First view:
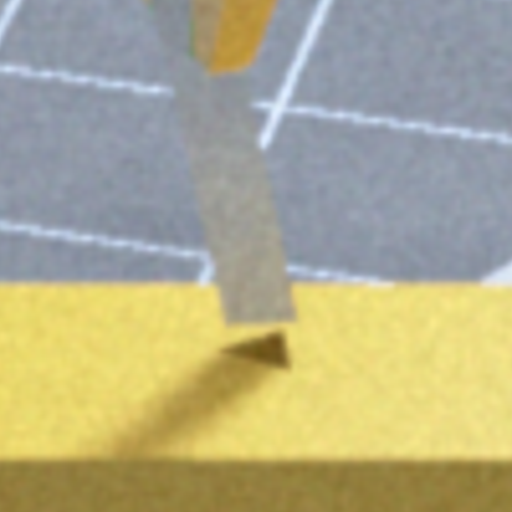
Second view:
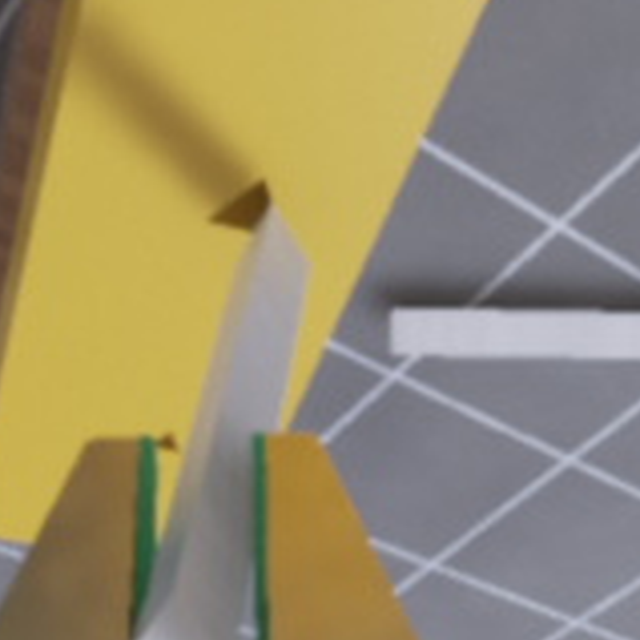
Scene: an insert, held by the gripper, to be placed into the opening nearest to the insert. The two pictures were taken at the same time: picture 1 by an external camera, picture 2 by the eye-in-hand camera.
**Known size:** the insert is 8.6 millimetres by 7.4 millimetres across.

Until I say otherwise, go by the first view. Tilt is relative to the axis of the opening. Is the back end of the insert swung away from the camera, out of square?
No

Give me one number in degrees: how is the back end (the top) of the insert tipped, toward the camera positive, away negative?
+14.0°

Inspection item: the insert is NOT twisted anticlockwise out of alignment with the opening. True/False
False

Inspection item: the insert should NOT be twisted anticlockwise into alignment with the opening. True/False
True

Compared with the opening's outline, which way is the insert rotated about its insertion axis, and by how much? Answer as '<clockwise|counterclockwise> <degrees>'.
counterclockwise 18.5

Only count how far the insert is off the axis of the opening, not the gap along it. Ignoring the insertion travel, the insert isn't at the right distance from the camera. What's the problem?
It's too far from the camera.

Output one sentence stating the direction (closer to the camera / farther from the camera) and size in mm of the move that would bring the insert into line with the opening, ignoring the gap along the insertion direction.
Move it 2.5 mm closer to the camera.

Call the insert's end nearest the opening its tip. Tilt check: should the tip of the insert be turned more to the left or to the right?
left

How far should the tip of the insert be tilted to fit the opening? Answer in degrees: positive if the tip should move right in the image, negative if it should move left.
-12.5°

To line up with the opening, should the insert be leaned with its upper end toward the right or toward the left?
Its upper end should be leaned toward the right.
